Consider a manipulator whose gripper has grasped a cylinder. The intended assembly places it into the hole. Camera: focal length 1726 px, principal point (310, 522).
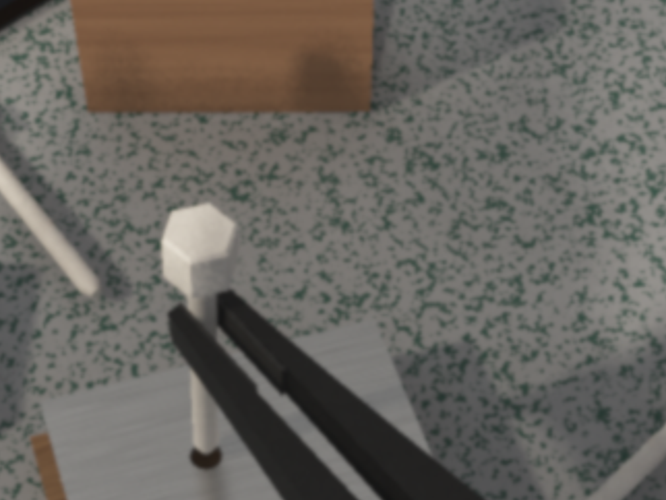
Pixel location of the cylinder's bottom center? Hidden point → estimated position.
(206, 448)
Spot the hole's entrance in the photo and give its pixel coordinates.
(206, 455)
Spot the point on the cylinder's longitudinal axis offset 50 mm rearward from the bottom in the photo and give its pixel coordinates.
(201, 270)
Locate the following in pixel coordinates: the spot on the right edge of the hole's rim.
(222, 454)
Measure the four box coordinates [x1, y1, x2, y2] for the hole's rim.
[189, 442, 222, 469]
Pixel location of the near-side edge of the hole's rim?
(207, 469)
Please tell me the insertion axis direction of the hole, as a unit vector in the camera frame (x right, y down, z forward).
[0.01, 0.54, 0.84]
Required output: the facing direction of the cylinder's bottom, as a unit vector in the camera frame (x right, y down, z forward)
[-0.04, 0.47, 0.88]
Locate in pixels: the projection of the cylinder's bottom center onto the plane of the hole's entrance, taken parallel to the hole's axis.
(206, 452)
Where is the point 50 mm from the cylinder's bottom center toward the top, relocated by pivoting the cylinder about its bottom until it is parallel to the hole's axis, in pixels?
(186, 248)
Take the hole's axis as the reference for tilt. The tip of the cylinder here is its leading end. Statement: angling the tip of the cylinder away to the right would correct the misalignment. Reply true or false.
true
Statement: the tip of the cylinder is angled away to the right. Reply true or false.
false
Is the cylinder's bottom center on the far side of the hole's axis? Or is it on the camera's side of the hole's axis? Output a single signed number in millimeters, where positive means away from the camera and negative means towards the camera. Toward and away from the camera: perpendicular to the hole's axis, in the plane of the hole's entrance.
1
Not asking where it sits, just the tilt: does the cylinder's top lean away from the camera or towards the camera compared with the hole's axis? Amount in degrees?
Towards, 5 degrees
